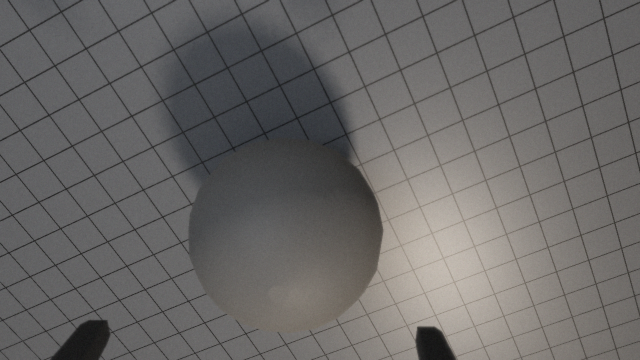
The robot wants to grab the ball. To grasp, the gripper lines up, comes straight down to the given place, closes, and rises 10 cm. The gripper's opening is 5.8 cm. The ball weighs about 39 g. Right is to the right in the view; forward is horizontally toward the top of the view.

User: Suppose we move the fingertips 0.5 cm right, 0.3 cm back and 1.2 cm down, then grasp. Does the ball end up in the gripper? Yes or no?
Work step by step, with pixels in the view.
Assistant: Open fingertips: (154, 300) and (427, 305)
Their height above the table: 5.2 cm
Way in: clear.
Between the pads: nothing. They close 0.2 cm short of it.
Answer: No
